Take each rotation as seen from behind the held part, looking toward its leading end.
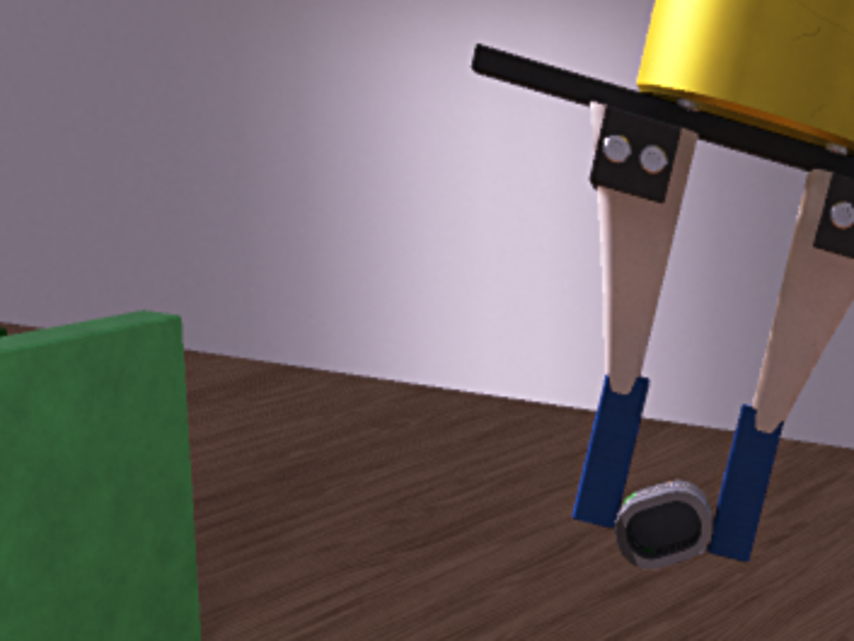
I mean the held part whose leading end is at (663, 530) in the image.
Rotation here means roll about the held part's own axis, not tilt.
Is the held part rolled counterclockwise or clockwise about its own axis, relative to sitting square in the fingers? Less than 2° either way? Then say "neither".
Clockwise
